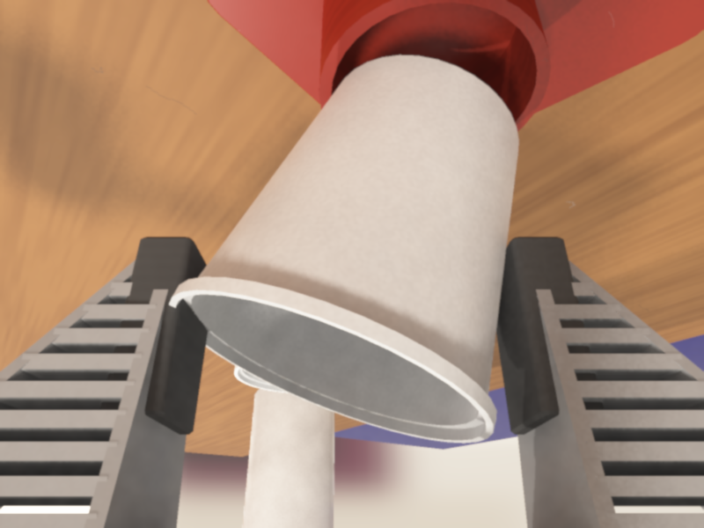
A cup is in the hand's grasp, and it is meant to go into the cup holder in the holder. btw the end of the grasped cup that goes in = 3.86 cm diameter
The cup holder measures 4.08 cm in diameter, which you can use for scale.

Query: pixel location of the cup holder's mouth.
(431, 96)
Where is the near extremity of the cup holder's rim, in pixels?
(424, 4)
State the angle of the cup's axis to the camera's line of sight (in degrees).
48°
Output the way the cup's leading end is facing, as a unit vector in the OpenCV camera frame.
[0.35, -0.83, 0.44]
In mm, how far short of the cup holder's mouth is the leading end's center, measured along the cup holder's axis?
7 mm
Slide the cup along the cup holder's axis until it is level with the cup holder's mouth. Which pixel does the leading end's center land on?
(418, 112)
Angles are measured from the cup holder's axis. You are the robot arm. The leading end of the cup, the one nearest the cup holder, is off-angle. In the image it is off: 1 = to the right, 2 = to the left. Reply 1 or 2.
1
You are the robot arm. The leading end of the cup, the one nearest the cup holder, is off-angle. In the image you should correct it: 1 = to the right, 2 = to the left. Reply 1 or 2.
2
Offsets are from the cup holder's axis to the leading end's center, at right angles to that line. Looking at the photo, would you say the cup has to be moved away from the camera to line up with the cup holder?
No
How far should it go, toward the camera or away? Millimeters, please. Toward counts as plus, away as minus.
+4 mm
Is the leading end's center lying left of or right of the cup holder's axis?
left
